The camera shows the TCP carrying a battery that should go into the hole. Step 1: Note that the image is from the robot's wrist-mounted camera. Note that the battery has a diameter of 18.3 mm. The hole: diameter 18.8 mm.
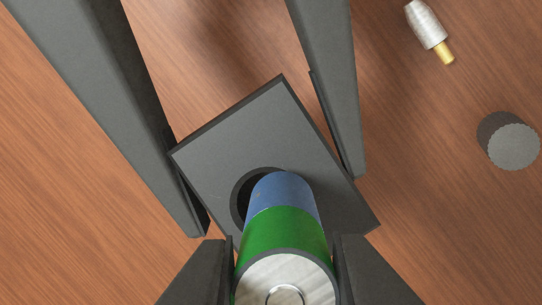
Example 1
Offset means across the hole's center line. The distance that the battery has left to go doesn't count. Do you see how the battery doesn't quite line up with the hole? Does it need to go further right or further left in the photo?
It needs to go further left.
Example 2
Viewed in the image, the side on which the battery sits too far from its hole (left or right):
Right
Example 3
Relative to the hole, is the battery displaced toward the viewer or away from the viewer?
Toward the viewer
